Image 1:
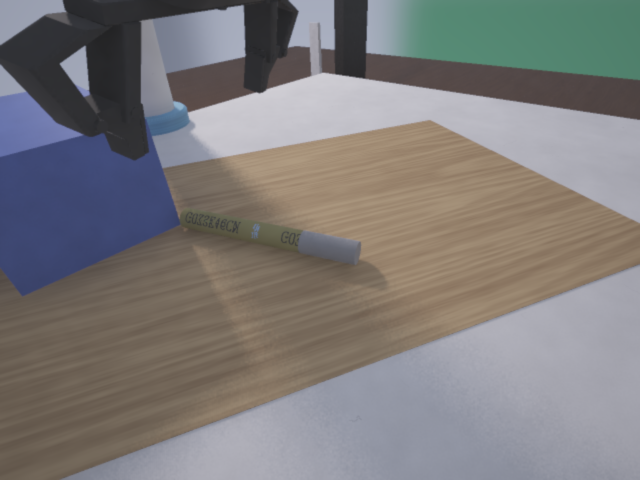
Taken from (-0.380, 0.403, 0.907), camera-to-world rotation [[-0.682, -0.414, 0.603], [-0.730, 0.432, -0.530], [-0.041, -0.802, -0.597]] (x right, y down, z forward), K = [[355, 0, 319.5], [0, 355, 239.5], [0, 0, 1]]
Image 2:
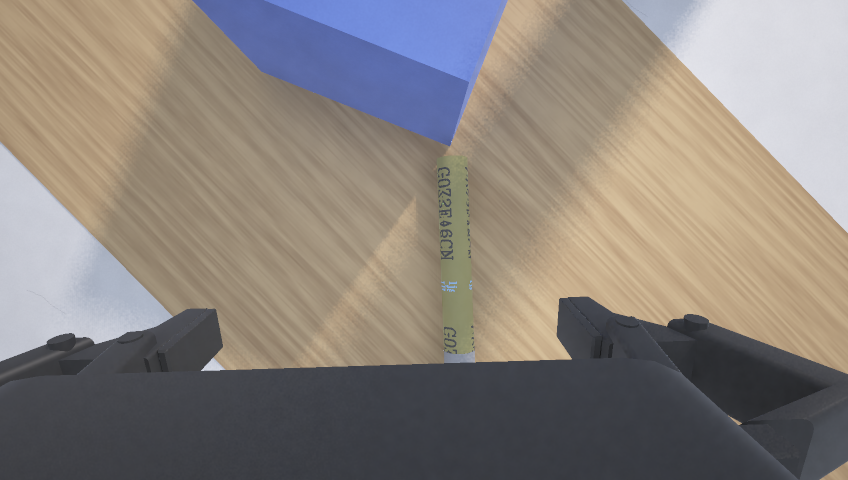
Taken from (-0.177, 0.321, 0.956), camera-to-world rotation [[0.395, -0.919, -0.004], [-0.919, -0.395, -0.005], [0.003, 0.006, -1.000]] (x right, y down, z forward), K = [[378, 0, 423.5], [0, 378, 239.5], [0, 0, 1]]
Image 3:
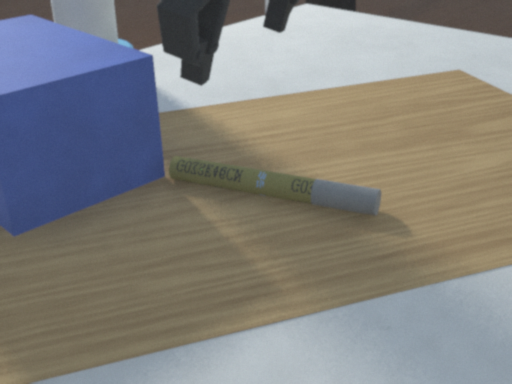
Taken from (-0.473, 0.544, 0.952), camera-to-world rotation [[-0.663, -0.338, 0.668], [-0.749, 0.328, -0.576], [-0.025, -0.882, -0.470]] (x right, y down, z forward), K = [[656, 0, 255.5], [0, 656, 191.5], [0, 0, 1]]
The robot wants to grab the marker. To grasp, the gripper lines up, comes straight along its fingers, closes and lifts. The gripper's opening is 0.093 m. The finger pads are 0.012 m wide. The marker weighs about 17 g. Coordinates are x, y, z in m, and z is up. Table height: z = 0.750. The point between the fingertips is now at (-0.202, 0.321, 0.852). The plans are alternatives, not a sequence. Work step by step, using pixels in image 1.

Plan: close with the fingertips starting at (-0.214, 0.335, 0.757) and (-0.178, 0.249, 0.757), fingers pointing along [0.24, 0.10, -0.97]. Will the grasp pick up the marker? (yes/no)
Open fingertips: (229, 274) and (295, 203)
Their height above the table: 0.007 m
Way in: clear.
The fingers overlap it by 0.011 m from their tips.
Width at the pads: 0.015 m
Once gripped, the pads press on it head-on.
Weight: about 17 g
Center of mass: (265, 234)
The pads can hold that.
Answer: yes

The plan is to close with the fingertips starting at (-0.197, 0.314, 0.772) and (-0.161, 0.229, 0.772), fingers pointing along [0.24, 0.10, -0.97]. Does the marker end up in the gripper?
Open fingertips: (238, 230) and (299, 172)
Their height above the table: 0.022 m
Way in: clear.
Between the pads: nothing. They close 0.005 m short of it.
Answer: No

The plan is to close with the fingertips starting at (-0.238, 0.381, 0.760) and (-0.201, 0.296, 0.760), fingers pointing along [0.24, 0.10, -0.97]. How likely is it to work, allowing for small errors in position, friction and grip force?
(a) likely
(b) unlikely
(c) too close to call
Open fingertips: (174, 334) and (266, 235)
Their height above the table: 0.010 m
Way in: a finger hits the marker at (277, 227).
Answer: b

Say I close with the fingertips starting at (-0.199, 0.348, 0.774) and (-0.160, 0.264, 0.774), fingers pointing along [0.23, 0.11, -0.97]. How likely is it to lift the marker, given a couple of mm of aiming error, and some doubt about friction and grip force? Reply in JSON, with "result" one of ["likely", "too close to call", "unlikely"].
Open fingertips: (191, 252) and (265, 183)
Their height above the table: 0.024 m
Way in: clear.
Between the pads: nothing. They close 0.007 m short of it.
Answer: {"result": "unlikely"}
